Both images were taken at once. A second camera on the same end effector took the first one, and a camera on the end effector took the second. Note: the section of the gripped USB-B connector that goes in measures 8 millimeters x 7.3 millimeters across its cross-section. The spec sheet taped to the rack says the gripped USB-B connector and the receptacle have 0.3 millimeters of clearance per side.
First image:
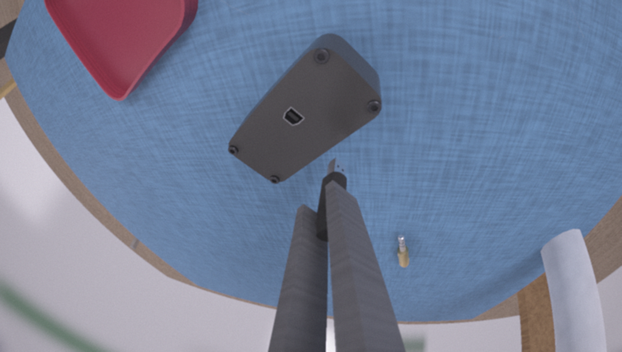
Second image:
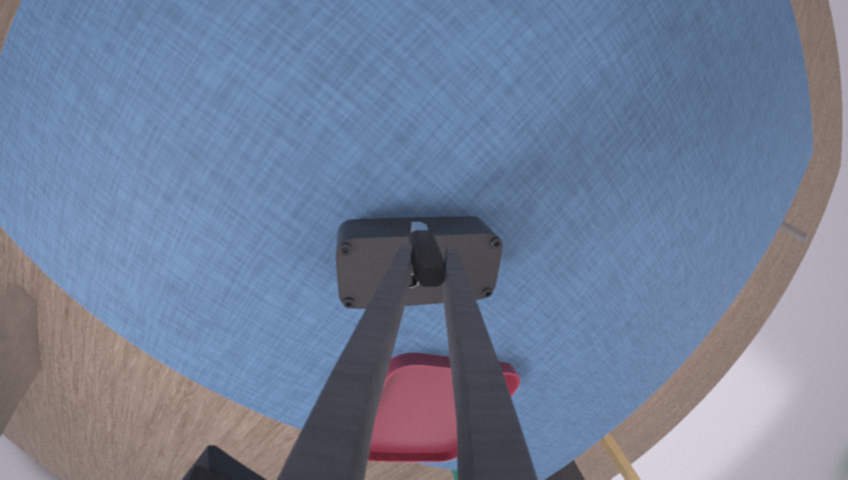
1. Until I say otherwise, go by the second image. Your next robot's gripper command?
Tilt the gripped USB-B connector's tail end 5° right, pivoting on its tip. Shift the gripped USB-B connector 13.9 mm left and 31.2 mm to the far side. Then push it straight in.
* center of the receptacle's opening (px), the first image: (292,117)
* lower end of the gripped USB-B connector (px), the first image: (336,164)
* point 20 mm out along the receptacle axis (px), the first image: (281,141)
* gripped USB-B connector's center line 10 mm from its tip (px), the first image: (334,177)
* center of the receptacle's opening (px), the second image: (410,280)
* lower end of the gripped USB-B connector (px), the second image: (418,229)
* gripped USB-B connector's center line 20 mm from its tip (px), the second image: (423,247)
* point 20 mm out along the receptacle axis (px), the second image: (417,301)
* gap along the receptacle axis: 6.5 mm
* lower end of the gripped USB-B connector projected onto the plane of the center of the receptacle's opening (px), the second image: (416,224)
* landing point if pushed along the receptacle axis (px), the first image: (337,156)

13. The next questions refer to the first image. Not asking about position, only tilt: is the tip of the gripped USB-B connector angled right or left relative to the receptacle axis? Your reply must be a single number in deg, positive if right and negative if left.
-2
